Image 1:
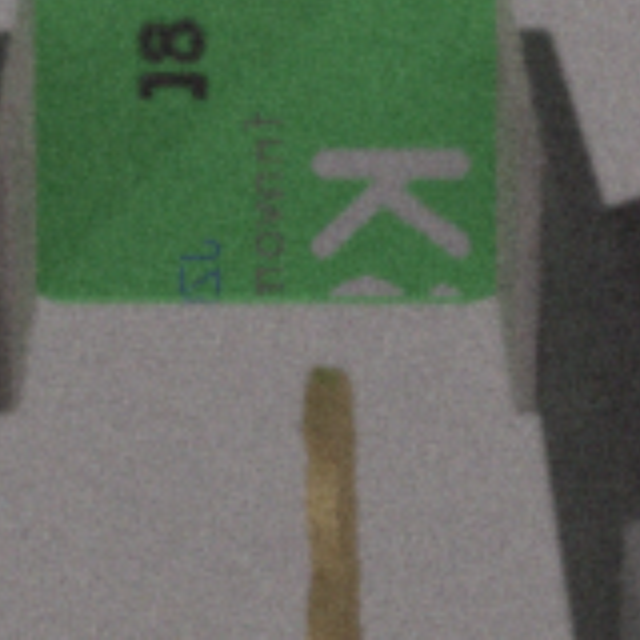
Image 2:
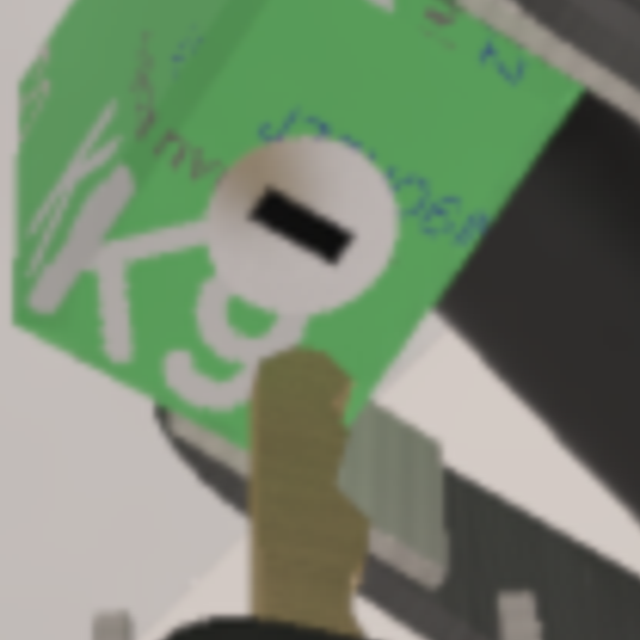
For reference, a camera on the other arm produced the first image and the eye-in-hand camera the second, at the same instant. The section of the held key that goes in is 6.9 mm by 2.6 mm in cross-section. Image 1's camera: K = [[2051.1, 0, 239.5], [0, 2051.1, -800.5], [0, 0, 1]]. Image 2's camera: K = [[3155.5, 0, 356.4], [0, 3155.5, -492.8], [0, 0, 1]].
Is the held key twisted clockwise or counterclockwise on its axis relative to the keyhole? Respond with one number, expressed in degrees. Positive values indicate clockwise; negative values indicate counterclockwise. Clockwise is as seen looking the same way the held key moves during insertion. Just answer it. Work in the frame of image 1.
-18.6
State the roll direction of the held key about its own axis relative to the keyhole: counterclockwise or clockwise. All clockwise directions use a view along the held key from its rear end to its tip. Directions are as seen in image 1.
counterclockwise
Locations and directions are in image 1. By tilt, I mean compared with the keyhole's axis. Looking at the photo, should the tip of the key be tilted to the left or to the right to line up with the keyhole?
To the right.
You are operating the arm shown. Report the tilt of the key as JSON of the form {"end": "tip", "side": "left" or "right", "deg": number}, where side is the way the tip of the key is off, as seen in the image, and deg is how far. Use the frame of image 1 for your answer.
{"end": "tip", "side": "left", "deg": 1.6}
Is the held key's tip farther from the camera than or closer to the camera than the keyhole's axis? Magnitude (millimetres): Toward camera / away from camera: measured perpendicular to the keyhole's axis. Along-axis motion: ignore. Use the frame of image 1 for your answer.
2.0 mm closer
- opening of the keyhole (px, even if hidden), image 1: (272, 232)
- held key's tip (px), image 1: (325, 375)
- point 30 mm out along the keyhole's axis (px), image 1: (273, 589)
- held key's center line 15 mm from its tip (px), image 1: (330, 548)
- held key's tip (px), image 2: (306, 366)
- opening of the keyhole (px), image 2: (301, 225)
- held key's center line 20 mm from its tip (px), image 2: (312, 535)
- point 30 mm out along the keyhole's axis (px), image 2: (340, 457)
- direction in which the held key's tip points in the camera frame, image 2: [-0.03, -0.22, 0.97]
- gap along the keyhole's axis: 10.6 mm
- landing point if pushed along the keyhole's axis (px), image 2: (294, 289)
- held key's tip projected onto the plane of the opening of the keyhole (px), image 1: (324, 247)
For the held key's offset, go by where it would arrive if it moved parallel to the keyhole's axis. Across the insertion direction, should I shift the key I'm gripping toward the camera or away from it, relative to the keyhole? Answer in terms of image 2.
I should shift it toward the camera.
